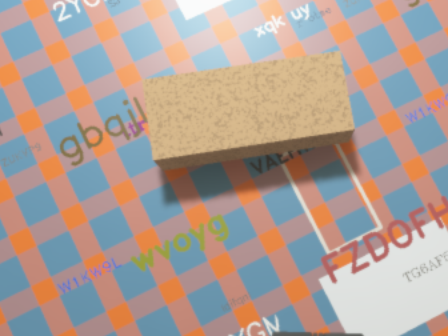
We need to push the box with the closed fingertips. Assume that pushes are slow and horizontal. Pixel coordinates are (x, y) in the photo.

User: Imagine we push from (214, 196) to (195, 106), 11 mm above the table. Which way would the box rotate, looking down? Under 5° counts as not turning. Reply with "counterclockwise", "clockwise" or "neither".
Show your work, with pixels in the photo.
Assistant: In the photo, it goes mostly up.
The center of mass is at (249, 112).
The push's line passes left of the center of mass.
Pushing up, left of the center of mass, turns it clockwise.
Answer: clockwise
